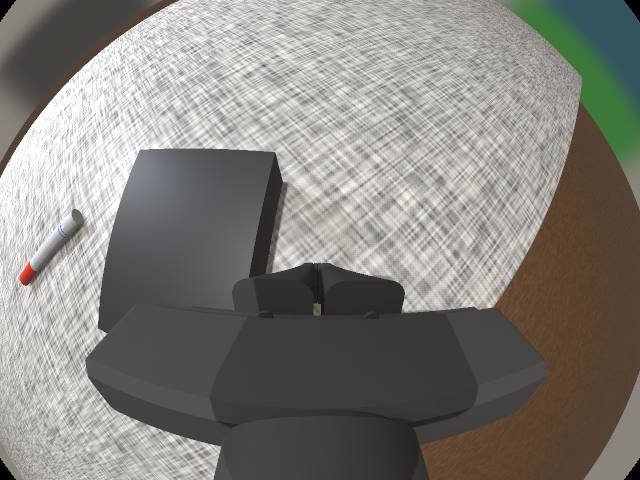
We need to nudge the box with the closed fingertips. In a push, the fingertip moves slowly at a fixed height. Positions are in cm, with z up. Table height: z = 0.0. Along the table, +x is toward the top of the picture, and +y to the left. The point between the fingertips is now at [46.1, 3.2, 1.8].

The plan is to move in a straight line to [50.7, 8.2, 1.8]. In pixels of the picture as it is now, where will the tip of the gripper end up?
[232, 191]

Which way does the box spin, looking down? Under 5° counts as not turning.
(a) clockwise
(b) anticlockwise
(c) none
b

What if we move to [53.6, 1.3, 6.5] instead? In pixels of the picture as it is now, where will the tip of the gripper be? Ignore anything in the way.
[361, 94]

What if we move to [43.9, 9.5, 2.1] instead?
[200, 308]

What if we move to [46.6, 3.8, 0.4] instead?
[306, 266]
